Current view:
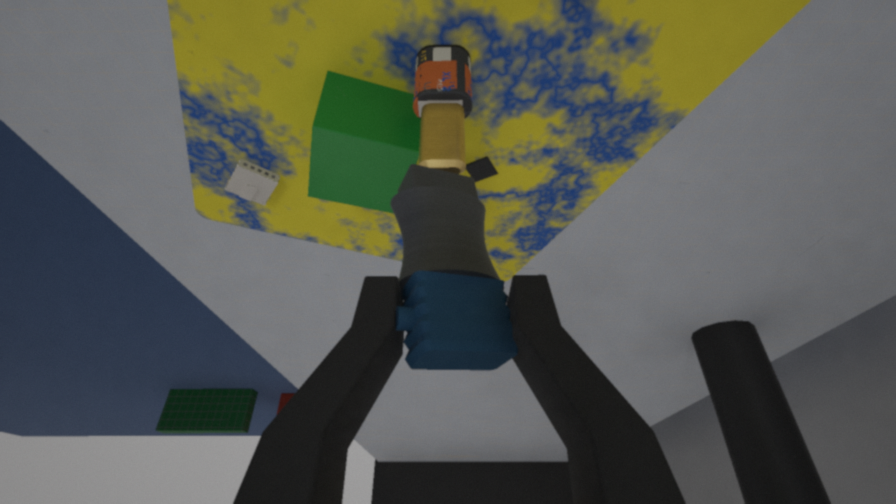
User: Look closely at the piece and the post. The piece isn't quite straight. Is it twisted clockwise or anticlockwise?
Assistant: clockwise
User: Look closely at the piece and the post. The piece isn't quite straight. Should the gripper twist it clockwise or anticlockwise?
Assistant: anticlockwise
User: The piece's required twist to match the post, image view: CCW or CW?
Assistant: CCW
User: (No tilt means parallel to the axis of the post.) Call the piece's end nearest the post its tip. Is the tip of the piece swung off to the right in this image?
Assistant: No.
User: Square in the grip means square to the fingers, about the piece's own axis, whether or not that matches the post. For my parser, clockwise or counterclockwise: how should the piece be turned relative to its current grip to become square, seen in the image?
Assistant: counterclockwise
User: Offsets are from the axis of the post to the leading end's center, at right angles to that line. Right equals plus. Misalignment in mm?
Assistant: -2.2 mm
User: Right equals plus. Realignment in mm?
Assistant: 2.2 mm
